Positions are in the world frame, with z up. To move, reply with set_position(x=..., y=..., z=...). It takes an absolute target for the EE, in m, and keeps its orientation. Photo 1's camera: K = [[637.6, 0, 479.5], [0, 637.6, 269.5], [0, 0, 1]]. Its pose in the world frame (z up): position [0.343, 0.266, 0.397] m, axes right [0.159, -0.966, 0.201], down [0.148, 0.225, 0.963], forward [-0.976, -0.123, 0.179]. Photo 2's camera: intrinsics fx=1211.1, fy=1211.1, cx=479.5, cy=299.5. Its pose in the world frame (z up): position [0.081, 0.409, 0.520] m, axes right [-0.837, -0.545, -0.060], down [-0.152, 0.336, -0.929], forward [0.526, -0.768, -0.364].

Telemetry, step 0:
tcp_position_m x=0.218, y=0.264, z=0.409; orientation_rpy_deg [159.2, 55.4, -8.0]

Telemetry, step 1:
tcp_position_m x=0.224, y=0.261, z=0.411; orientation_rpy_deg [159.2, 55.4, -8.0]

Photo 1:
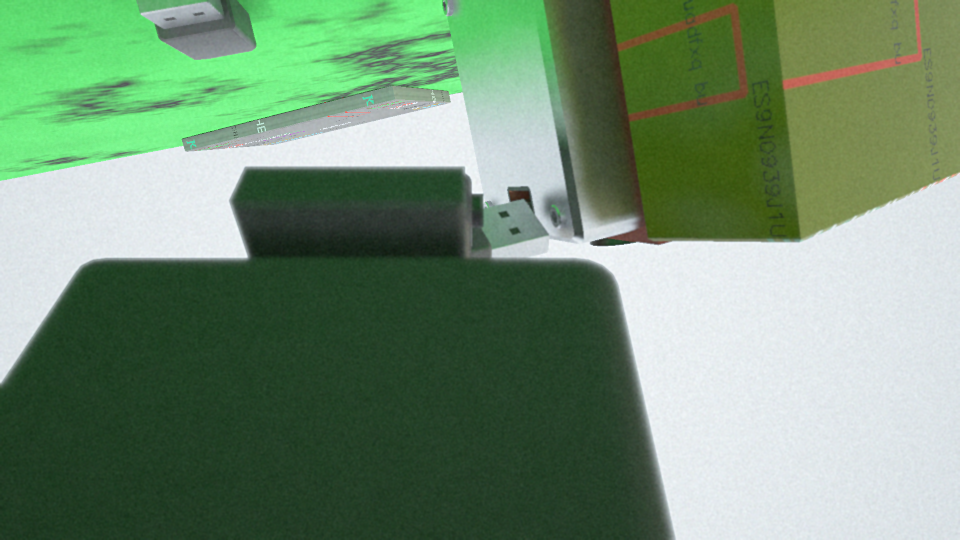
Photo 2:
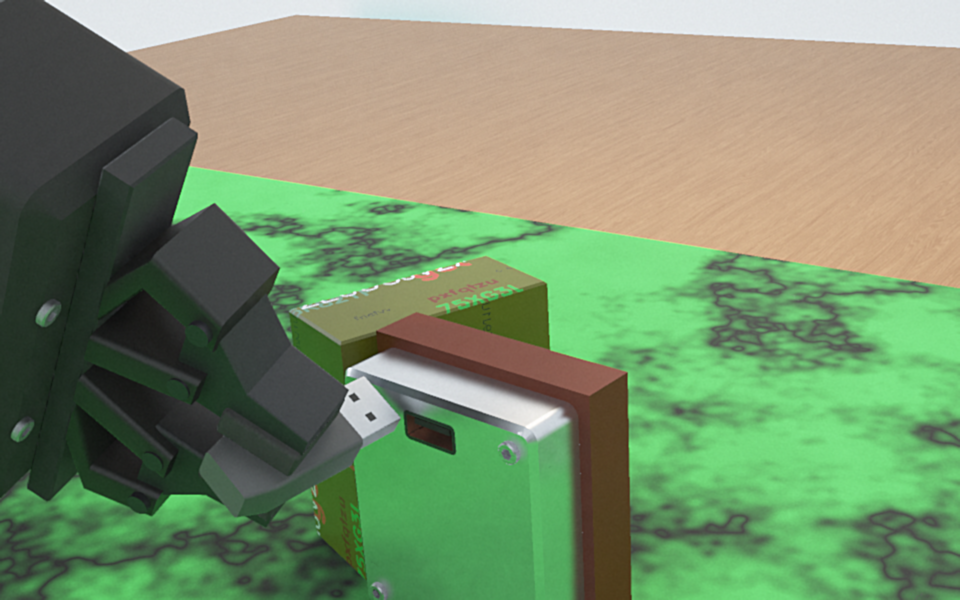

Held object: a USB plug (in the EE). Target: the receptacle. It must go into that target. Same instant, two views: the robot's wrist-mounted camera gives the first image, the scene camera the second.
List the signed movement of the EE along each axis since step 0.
x=0.006, y=-0.003, z=0.002

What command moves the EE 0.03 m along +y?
set_position(x=0.224, y=0.291, z=0.411)

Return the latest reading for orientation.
[159.2, 55.4, -8.0]
